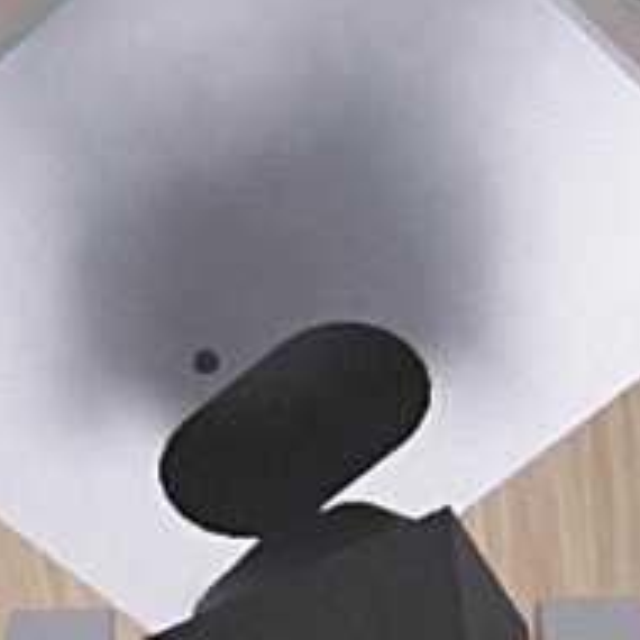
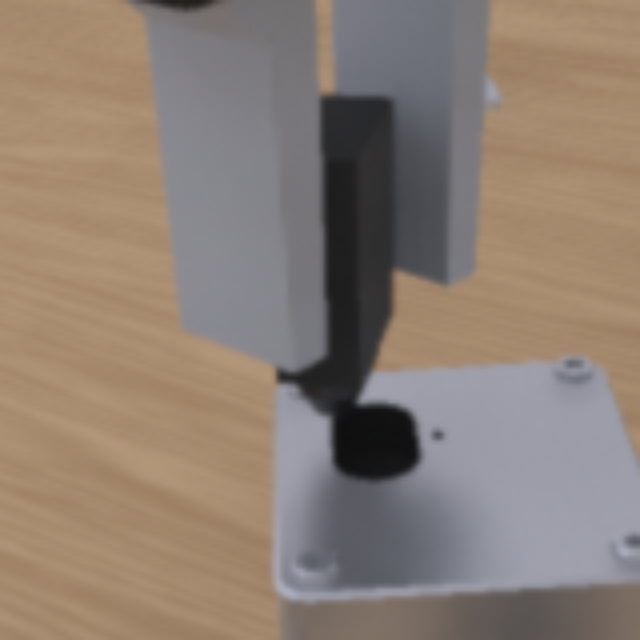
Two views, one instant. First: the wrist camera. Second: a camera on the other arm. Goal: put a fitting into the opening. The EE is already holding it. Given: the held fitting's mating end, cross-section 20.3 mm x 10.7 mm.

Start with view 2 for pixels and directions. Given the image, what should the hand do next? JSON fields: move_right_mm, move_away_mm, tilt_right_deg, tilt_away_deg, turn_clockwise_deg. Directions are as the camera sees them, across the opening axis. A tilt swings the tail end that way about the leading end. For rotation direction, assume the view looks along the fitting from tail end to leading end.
{"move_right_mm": 5.2, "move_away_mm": -2.5, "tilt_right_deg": -2, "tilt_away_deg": -1, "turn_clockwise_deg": -15}
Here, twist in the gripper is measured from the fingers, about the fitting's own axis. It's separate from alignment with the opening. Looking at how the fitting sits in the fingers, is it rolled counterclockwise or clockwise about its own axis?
counterclockwise
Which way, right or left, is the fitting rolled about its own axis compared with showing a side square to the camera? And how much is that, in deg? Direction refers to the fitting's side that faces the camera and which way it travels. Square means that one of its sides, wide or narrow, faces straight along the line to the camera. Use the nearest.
left, 13 deg
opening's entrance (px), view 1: (294, 433)
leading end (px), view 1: (321, 547)
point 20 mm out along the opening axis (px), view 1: (310, 630)
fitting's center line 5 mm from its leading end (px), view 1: (323, 596)
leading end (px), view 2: (338, 399)
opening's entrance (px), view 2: (374, 440)
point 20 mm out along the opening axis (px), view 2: (369, 323)
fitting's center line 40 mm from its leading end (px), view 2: (333, 147)
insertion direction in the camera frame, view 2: [0.07, 0.84, 0.54]
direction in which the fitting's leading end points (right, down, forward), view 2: [0.04, 0.85, 0.53]
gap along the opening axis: 6.1 mm
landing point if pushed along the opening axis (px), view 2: (340, 433)
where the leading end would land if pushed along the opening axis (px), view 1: (316, 490)
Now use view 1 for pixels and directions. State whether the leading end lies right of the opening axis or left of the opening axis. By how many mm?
right, 1.3 mm
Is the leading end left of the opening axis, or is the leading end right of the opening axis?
right
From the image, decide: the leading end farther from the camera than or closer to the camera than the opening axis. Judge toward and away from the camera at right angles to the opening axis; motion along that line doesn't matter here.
farther
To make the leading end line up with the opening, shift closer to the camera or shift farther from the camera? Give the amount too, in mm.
closer, 5.7 mm
